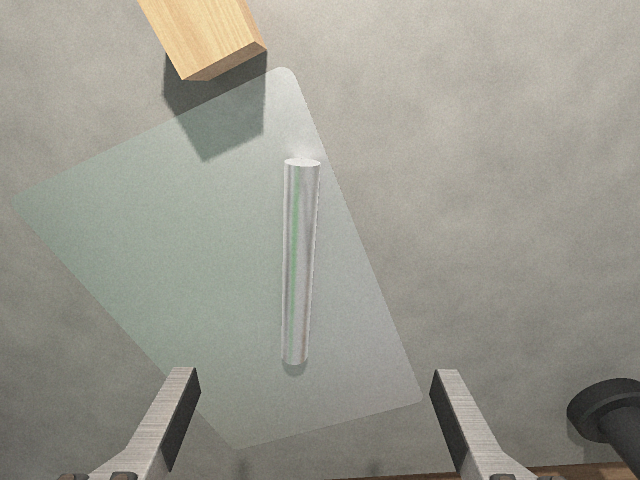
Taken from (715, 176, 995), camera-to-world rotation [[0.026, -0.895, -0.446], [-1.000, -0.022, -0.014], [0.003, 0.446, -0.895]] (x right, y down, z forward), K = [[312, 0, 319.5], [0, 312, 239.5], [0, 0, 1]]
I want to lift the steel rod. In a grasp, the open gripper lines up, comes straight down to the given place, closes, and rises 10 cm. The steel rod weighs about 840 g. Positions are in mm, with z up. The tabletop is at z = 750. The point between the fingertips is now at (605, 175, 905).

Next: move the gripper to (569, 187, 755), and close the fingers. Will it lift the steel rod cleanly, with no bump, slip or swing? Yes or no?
Yes

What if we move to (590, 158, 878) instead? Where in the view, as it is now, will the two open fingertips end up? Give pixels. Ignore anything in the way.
(253, 356) and (441, 357)
